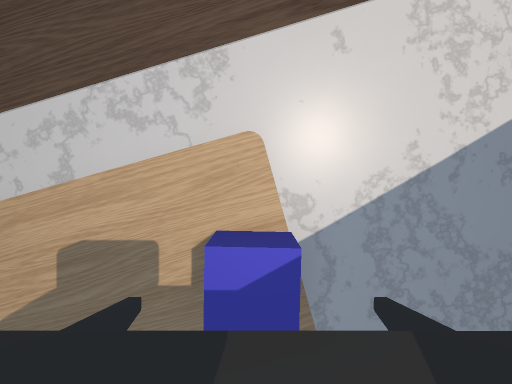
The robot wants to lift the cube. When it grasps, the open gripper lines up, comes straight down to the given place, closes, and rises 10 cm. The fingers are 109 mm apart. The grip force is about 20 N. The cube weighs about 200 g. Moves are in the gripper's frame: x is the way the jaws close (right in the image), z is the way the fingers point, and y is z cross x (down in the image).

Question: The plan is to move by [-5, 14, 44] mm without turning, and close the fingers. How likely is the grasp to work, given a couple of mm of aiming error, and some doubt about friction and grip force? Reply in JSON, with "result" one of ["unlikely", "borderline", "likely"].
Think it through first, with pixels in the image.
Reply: Open fingertips: [160, 297] and [339, 297]
Their height above the table: 68 mm
Way in: clear.
Between the pads: nothing. They close 8 mm short of it.
Answer: {"result": "unlikely"}

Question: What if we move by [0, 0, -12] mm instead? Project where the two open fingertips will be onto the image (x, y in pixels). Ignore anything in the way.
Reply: [131, 313] and [383, 313]

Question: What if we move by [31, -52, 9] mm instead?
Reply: [208, 190] and [431, 190]
